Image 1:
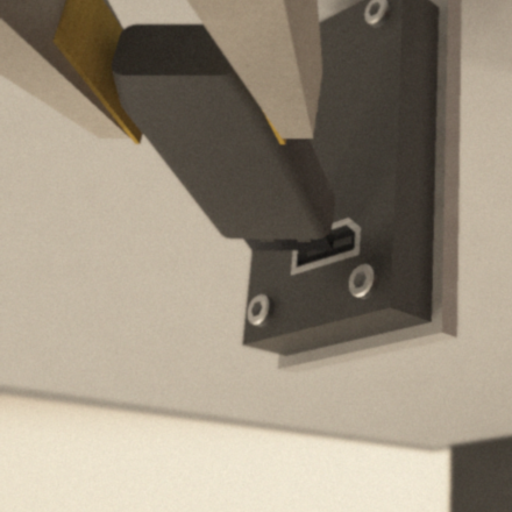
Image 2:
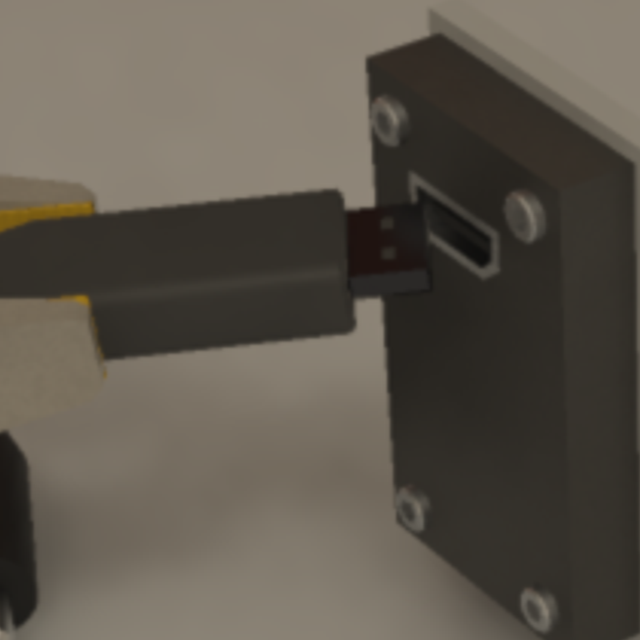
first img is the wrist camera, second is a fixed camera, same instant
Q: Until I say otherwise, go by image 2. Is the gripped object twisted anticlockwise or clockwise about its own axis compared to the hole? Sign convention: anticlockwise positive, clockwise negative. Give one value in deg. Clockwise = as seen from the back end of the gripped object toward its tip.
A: 0
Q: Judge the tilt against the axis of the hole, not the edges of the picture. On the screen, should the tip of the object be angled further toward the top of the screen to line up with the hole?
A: Yes
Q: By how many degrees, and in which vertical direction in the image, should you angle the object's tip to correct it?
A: 14° up
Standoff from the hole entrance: 5.0 mm
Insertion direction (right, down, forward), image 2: [0.73, -0.39, 0.56]
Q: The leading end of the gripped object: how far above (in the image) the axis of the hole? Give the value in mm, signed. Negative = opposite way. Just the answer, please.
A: -1.2
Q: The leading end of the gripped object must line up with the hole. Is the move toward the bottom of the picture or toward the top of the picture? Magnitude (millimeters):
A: 1.2 mm up
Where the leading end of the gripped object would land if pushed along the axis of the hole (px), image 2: x=466, y=237
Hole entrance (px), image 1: x=325, y=245
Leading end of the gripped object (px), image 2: x=429, y=251
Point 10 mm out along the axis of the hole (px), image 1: x=280, y=227
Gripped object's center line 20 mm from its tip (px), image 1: x=257, y=179
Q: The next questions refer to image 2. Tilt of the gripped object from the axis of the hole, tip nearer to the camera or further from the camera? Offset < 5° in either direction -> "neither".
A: Nearer
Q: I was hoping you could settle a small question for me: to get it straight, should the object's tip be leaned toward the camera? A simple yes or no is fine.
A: No
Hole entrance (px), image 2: x=454, y=230
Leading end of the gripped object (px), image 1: x=294, y=240
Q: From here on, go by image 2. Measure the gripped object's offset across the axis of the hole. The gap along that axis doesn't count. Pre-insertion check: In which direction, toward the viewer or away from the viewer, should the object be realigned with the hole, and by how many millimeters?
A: Away from the viewer, 1.9 mm
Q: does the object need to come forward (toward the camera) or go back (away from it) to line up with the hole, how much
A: back, 1.9 mm
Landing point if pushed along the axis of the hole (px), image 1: x=316, y=248
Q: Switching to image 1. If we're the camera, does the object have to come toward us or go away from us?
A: toward us
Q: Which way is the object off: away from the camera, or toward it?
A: away
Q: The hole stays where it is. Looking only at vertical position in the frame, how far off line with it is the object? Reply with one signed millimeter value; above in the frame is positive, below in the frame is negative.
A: -1.2 mm
